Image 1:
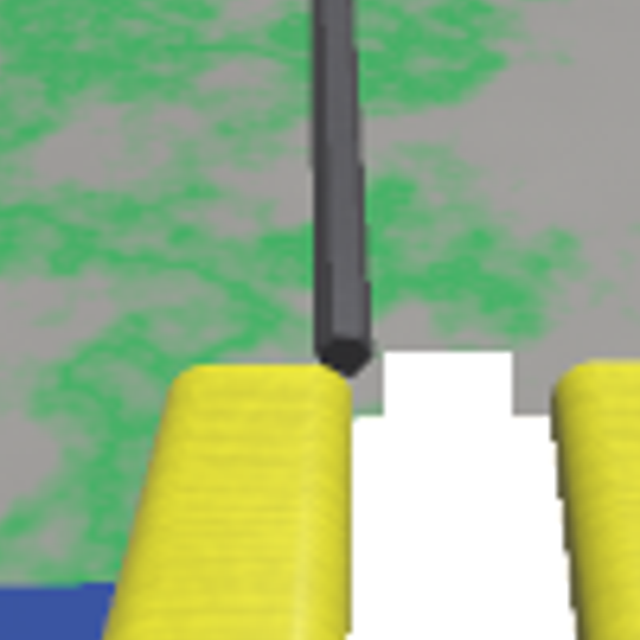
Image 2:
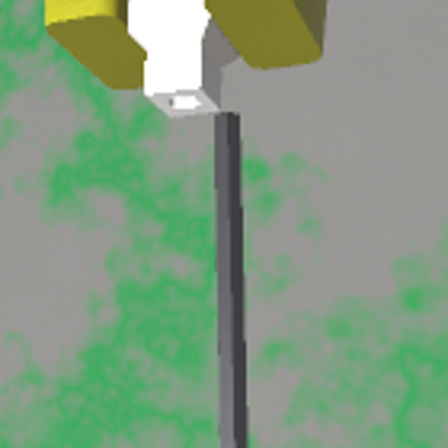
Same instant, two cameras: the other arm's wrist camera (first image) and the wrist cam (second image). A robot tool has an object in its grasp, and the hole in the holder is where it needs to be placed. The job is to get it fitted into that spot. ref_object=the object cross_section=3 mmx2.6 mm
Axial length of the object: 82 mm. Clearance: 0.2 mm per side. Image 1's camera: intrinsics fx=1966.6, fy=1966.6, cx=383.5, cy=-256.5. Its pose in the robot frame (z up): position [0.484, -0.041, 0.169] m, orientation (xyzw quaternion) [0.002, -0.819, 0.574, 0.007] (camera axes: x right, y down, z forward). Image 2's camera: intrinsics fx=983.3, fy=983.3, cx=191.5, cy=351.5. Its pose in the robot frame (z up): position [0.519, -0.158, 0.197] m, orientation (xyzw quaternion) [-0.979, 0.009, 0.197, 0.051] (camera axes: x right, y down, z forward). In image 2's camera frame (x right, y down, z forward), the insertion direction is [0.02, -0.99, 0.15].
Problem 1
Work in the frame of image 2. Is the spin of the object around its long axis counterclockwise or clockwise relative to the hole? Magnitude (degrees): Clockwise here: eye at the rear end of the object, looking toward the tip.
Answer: Can't tell exactly from this view: somewhere between 33 deg clockwise and 3 deg clockwise. A closer look or another angle would help.

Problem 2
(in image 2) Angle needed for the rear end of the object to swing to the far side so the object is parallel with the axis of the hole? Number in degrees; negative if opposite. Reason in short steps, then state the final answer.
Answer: If it were straight, the object would be seen about 68° from end-on
It's seen about 67° from end-on
Its rear end leans 68 - 67 = 1° to the near side, so its tip points to the far side
Answer: 1

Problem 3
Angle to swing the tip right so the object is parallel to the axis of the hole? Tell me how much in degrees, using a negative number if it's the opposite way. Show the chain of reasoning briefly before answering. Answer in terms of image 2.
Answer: Tip at (226, 116)
30 mm back along its center line: (233, 410)
If it were straight, that would be at (221, 410)
The difference has a component of 11.2 px right
At about 10.32 px/mm, that's 11.2 / 10.32 = 1.1 mm
Its rear end leans asin(1.1 / 30) = 2° that way, so its tip points left
Answer: 2

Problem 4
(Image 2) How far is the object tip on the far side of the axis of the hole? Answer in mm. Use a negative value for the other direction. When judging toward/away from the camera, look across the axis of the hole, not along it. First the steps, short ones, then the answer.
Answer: Image 2: tip at (226, 116), hole at (183, 103)
Image 1: tip at (344, 357), hole at (446, 403)
Let g be the gap along the axis, d the offset away from image 2's camera, and s the offset to the right in image 2
s ≈ 4.5 mm
In image 2 it looks 1.2 mm out along the axis: 0.92 g + 0.39 d - 0.01 s = 1.2
In image 1 it looks 2.4 mm out along the axis: 0.66 g - 0.71 d - 0.24 s = 2.4
Solving: g = 2.5 mm, d = -2.6 mm
Answer: -2.6
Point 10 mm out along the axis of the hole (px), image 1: (440, 275)
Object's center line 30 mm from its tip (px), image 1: (333, 44)
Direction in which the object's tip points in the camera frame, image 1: [0.04, 0.39, -0.92]
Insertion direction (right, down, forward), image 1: [0.00, 0.39, -0.92]
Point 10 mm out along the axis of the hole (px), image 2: (181, 195)
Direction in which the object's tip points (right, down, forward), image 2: [-0.01, -0.99, 0.16]
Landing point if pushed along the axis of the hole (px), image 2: (227, 93)
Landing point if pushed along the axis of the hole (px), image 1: (343, 391)

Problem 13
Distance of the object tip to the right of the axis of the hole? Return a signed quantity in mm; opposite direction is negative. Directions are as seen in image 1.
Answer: -5.1

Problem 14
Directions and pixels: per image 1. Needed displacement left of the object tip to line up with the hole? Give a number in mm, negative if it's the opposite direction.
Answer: -5.1
